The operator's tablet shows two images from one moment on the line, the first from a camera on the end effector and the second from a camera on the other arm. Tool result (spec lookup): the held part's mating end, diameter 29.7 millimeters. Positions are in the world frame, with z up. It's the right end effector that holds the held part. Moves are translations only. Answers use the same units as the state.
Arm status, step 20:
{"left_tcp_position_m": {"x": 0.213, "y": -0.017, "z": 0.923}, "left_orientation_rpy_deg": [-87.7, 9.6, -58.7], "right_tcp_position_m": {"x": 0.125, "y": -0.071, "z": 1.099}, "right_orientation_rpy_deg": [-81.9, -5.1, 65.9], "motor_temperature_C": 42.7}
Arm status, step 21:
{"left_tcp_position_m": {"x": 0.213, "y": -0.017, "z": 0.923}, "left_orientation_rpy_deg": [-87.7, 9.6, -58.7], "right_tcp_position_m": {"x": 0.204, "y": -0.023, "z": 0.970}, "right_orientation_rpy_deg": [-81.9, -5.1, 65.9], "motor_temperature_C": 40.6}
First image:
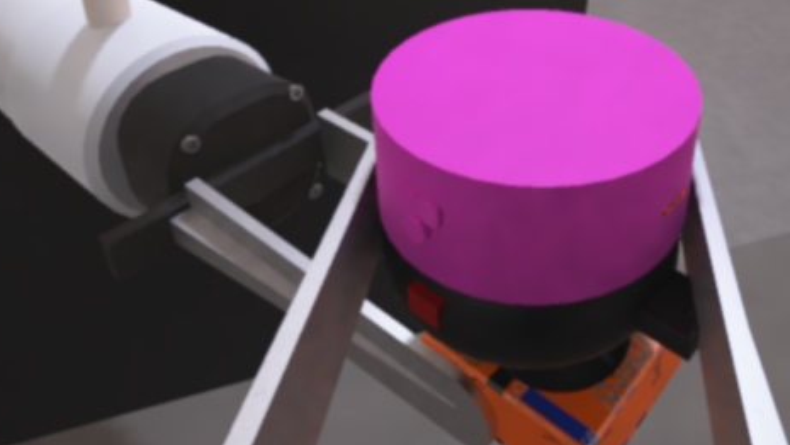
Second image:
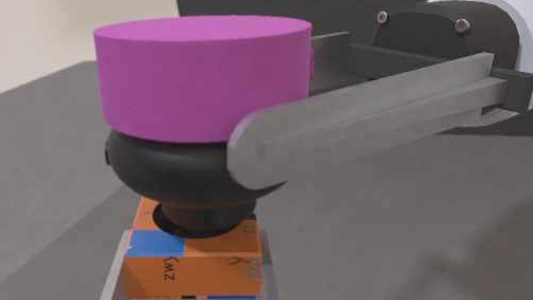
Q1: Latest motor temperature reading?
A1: 40.6 C
